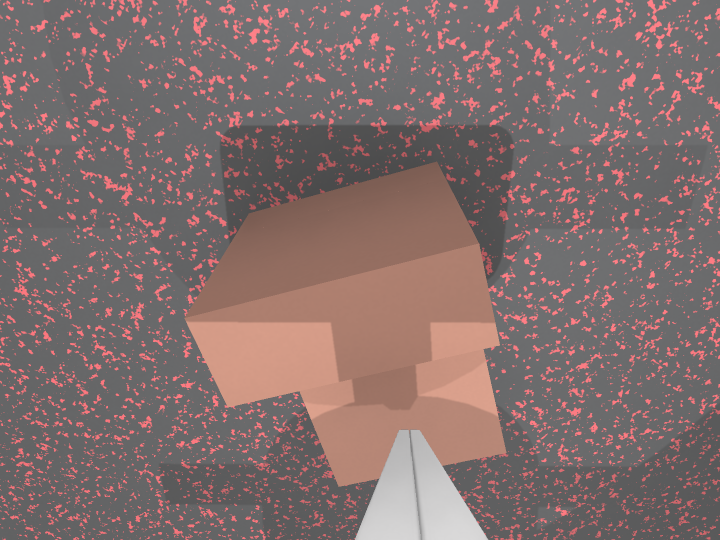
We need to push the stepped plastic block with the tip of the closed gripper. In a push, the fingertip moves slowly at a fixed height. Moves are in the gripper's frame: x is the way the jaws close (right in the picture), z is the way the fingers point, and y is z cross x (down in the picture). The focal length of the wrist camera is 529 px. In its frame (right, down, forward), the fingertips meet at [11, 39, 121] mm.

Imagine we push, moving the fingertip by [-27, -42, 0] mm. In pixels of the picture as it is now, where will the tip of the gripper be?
[277, 274]

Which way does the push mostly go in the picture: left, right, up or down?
up

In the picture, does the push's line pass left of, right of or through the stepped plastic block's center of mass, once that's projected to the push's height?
Left of it

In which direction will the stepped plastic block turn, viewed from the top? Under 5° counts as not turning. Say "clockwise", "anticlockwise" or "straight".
clockwise

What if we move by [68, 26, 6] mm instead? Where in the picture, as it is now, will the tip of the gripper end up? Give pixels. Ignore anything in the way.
[664, 503]

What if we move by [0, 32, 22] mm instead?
[398, 470]

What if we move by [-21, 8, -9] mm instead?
[314, 494]
